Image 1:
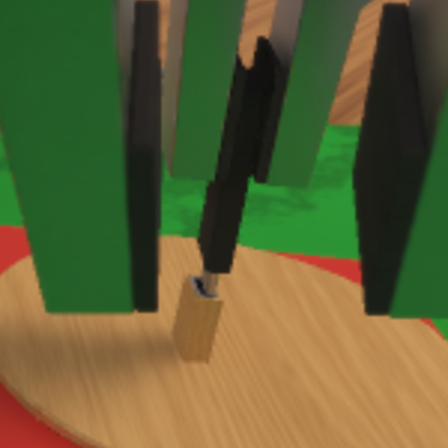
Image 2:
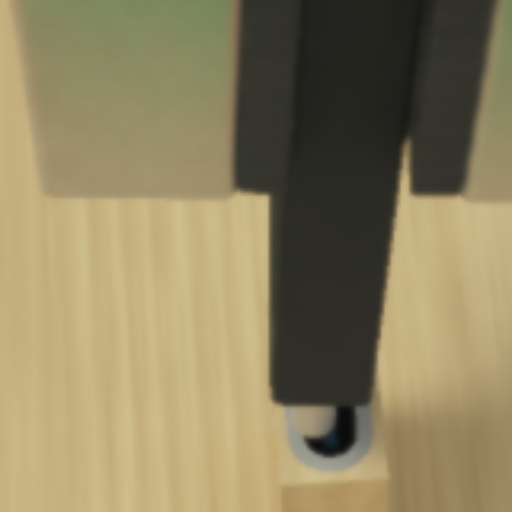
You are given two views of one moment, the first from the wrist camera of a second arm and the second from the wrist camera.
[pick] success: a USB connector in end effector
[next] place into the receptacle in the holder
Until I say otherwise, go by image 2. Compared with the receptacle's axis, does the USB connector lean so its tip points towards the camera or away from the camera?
towards

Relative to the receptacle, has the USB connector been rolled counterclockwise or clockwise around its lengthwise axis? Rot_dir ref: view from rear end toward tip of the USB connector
clockwise

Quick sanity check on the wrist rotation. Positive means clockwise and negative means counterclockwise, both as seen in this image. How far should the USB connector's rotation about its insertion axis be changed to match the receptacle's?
-3°

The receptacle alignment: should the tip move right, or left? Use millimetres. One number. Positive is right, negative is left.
0.8

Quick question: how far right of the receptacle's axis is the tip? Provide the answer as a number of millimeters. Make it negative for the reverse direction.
-0.8

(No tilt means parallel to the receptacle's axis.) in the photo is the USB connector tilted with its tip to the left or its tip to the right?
left

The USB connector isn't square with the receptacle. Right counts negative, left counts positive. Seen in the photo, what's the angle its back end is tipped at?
-3°
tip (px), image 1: (208, 286)
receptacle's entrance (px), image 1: (203, 287)
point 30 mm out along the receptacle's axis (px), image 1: (233, 156)
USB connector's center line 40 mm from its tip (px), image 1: (240, 113)
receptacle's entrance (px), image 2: (326, 388)
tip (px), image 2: (312, 378)
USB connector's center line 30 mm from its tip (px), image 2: (343, 37)
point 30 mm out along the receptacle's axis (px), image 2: (323, 99)
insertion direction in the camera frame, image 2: [0.06, 0.45, 0.89]
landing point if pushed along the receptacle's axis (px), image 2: (312, 382)
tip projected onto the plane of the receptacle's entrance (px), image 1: (207, 288)

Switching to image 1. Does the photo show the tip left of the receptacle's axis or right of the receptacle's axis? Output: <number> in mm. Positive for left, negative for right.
-0.9

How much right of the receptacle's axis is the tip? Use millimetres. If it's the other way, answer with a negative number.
0.9
